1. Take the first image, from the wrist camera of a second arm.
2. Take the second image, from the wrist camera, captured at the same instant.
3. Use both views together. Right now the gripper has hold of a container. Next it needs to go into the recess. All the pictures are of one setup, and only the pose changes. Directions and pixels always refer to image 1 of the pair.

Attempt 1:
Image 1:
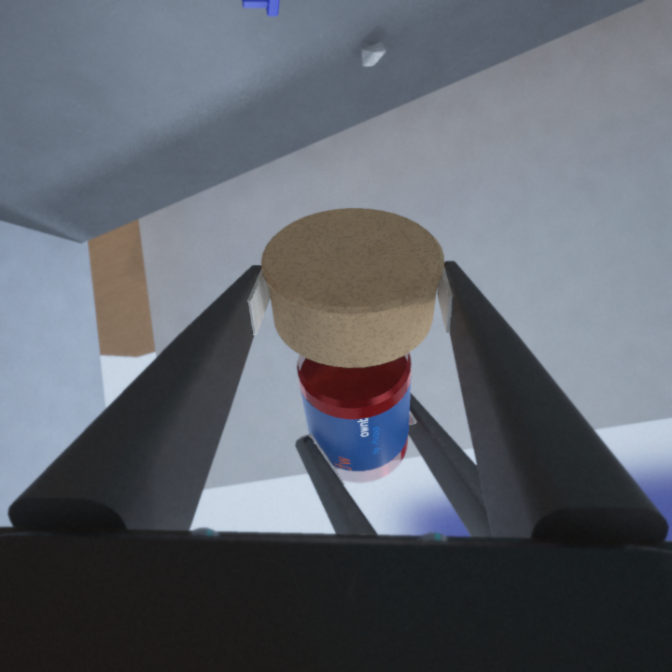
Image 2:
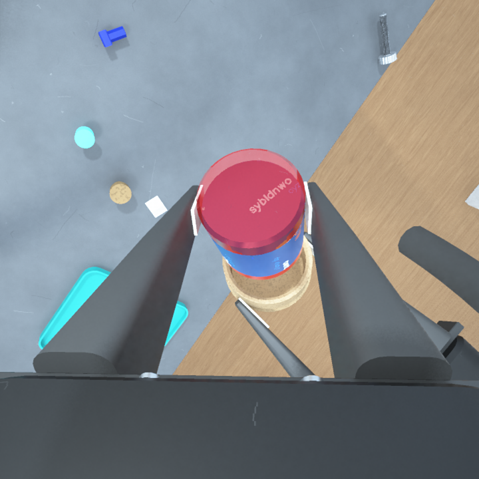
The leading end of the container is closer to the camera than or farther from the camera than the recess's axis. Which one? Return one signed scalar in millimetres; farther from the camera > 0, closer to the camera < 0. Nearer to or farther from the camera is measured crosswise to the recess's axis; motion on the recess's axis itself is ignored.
3.7
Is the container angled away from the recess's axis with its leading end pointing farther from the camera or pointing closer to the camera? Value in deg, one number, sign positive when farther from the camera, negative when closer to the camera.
-2
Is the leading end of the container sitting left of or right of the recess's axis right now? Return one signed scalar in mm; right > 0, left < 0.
0.1
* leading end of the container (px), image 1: x=353, y=359

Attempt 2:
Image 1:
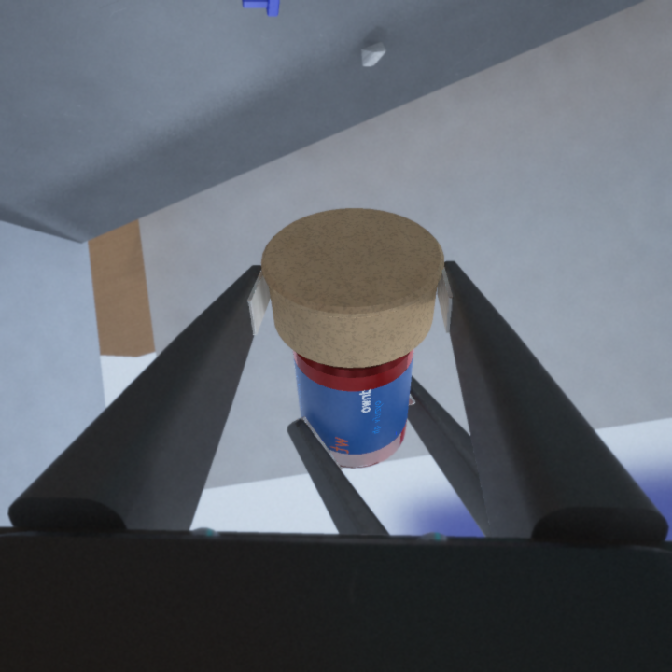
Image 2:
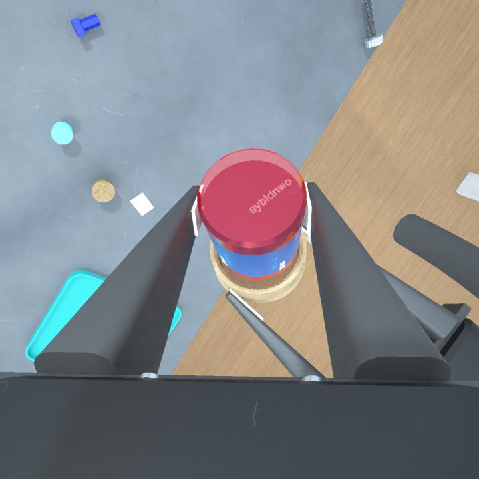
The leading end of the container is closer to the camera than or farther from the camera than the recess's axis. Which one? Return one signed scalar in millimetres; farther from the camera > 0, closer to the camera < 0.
0.0
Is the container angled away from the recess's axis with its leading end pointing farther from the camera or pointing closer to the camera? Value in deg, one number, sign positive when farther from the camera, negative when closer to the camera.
0
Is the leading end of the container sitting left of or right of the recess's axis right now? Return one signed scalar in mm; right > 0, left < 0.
0.0
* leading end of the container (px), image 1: x=352, y=328

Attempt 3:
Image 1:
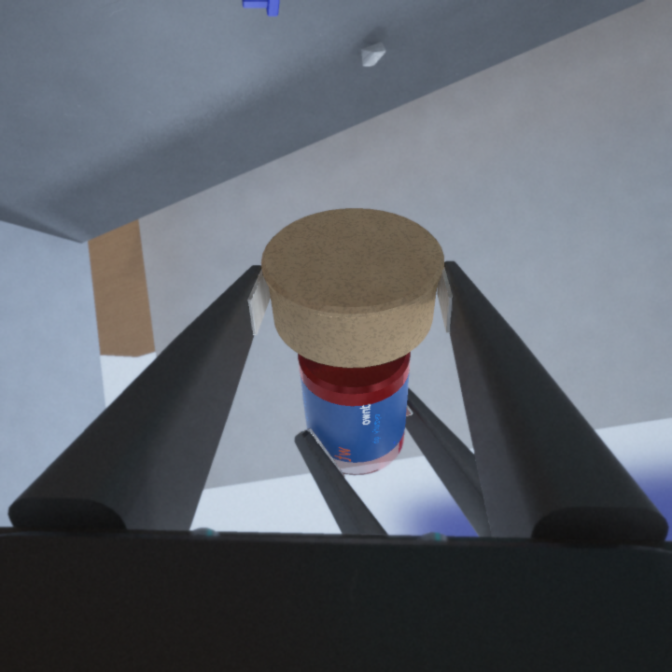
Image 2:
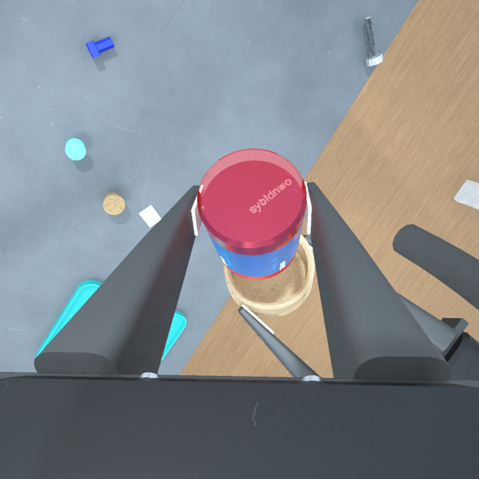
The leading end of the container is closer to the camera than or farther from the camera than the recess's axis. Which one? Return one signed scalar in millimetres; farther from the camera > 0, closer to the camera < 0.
9.3
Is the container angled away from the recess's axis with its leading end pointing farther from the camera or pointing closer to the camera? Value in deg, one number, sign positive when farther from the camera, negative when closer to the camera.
0
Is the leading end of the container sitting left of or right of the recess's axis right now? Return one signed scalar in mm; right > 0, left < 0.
0.3
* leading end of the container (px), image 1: x=353, y=348

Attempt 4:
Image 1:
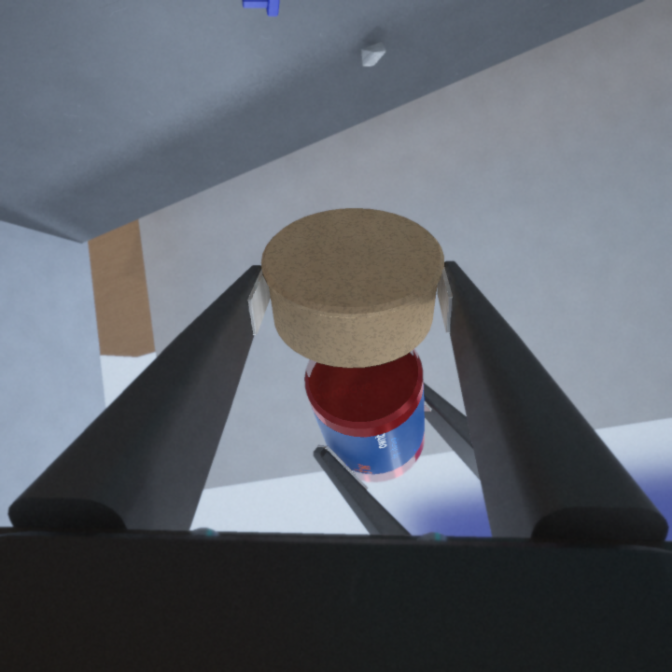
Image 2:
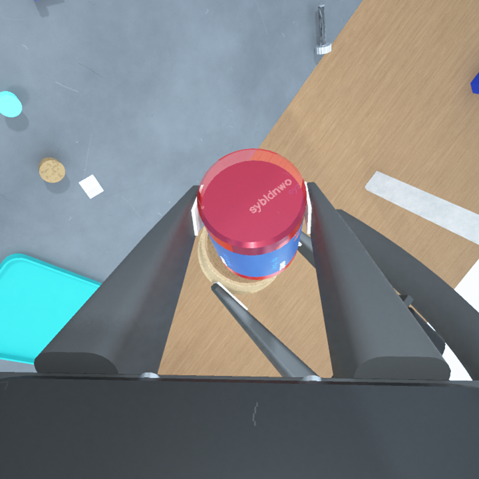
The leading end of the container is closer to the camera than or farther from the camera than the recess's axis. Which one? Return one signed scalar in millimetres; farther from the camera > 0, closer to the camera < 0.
-6.6
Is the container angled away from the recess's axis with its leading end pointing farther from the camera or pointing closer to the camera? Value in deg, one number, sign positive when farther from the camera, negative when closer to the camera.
-12
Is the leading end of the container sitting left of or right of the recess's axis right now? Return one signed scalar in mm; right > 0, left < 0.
3.9
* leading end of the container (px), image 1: x=362, y=371

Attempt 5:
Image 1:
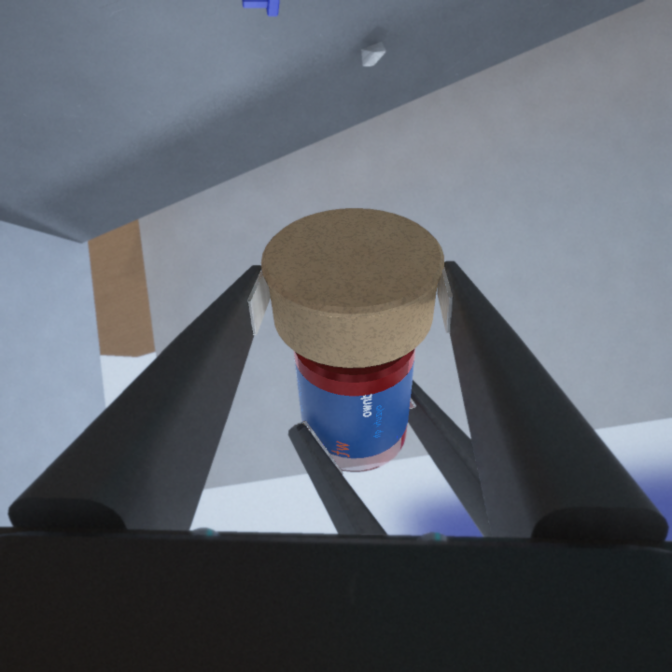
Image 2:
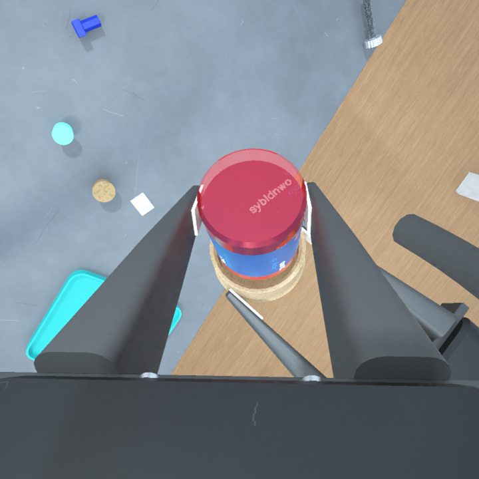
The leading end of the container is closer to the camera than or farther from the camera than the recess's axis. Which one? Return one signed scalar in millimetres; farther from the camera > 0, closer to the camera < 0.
-0.7
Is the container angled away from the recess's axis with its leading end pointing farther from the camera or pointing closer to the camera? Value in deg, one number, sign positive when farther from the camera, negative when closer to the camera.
0
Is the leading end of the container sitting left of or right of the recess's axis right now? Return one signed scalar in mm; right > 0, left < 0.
0.5
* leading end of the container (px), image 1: x=354, y=333

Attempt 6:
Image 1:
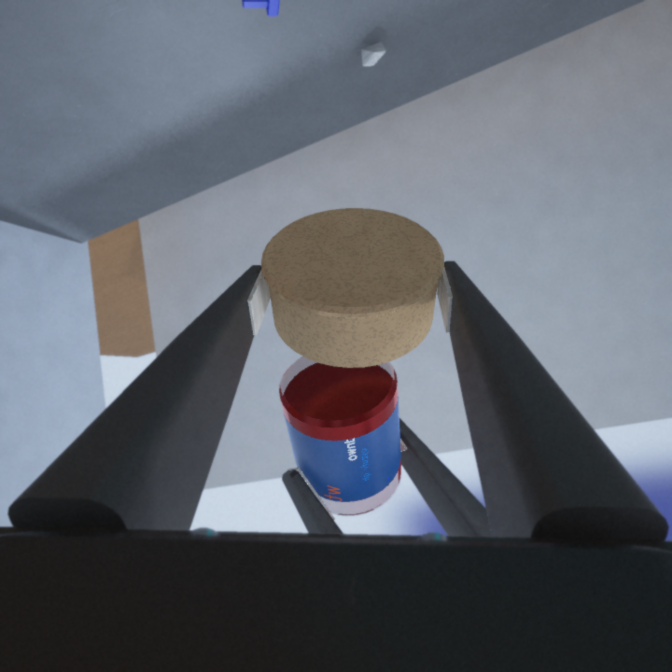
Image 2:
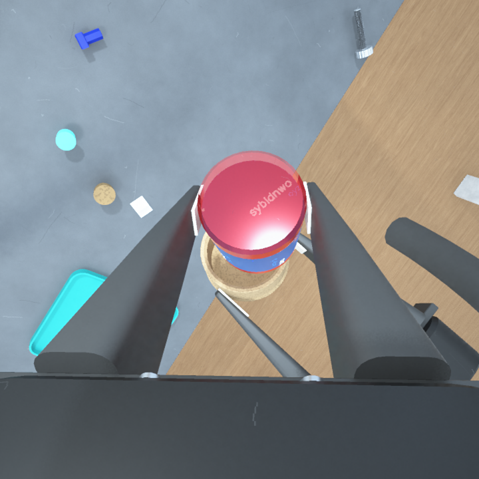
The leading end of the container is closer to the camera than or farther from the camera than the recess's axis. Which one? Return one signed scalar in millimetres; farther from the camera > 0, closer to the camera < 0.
-7.8
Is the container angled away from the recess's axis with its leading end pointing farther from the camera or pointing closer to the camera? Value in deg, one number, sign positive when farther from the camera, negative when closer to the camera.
5
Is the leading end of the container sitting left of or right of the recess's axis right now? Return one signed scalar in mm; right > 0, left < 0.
-7.1
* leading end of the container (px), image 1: x=337, y=379
